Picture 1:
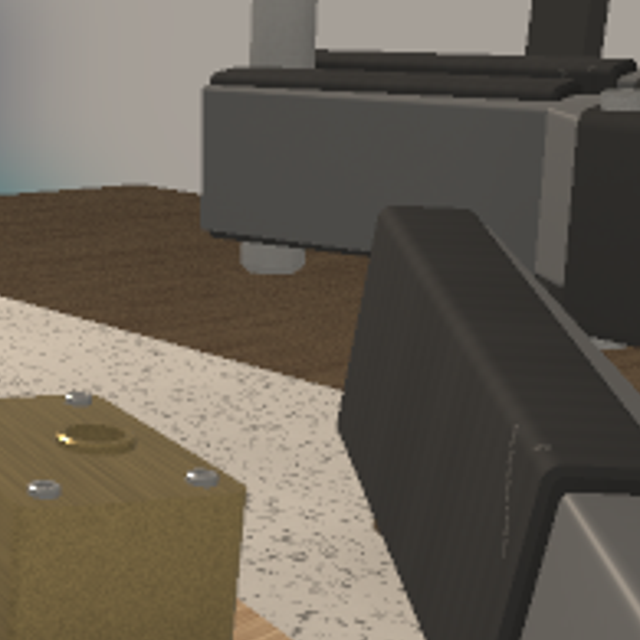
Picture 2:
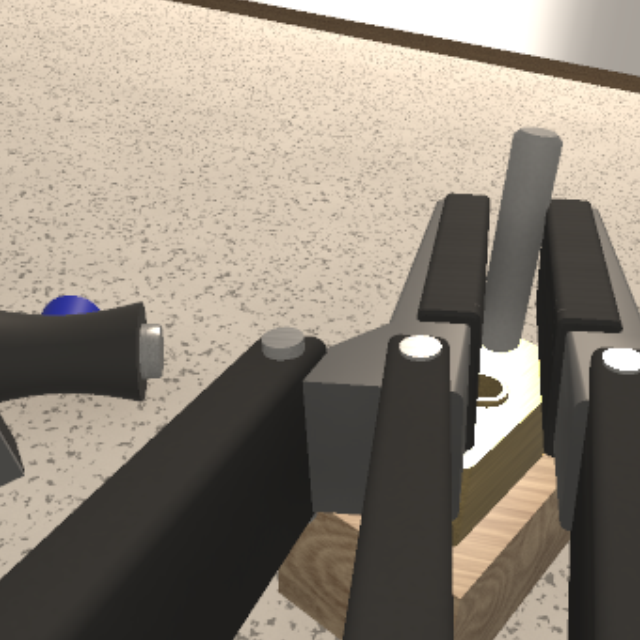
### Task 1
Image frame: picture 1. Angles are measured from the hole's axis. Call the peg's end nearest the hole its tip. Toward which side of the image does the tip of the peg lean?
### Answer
Right
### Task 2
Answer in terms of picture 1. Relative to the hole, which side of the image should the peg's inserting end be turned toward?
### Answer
Left
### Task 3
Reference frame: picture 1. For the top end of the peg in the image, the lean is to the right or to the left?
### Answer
left
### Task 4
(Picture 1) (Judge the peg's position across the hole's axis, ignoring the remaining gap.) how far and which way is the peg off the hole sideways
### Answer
22.8 mm right
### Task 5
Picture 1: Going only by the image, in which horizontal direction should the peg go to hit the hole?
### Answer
Leftward
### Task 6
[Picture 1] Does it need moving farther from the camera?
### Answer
Yes.
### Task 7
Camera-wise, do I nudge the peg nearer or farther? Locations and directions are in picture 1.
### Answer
farther
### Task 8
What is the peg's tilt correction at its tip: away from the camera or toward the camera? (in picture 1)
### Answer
The tip needs 2° away from the camera.
